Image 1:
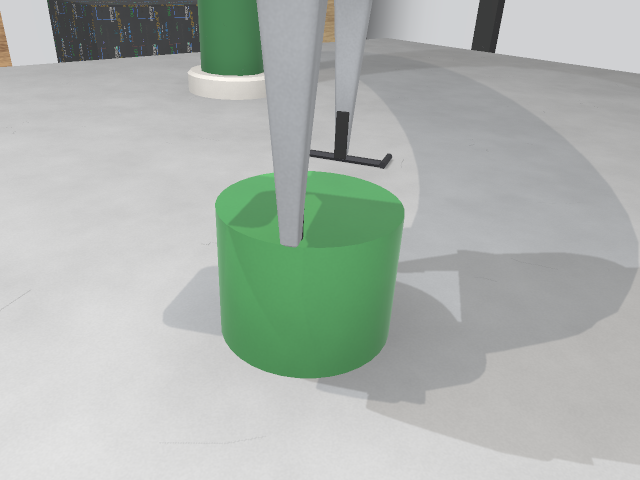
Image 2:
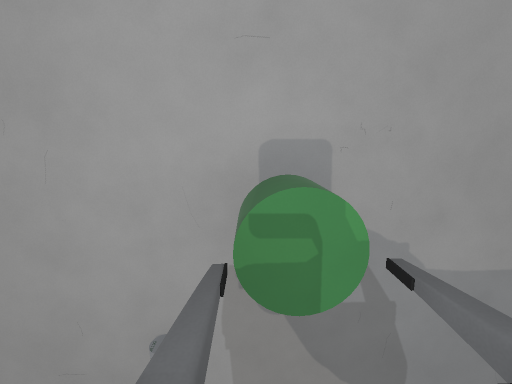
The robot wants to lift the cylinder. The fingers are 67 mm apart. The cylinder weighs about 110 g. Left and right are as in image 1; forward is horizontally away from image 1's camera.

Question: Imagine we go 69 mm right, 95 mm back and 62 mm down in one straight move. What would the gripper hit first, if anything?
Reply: The cylinder
